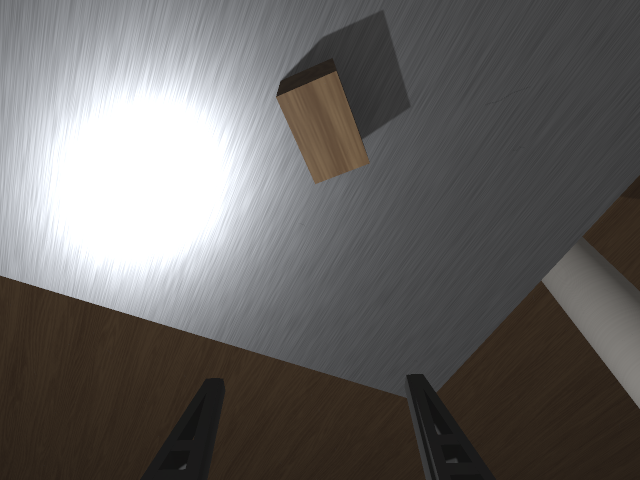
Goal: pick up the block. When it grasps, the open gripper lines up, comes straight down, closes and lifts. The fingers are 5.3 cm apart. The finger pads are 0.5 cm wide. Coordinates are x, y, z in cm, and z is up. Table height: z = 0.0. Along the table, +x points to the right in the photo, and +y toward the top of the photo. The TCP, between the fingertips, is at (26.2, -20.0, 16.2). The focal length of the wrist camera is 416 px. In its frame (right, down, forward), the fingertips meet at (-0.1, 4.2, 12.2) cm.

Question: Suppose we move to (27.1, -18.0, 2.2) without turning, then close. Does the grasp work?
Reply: Yes

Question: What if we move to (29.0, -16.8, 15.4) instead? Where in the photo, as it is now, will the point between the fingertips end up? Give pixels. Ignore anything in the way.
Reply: (420, 276)

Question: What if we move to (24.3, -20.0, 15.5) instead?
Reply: (251, 364)

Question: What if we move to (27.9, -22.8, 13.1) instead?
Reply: (357, 363)

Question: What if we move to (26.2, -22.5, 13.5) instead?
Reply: (314, 369)

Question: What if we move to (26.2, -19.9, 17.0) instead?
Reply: (315, 404)

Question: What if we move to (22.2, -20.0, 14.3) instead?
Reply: (194, 338)

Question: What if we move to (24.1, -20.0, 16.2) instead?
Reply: (243, 383)
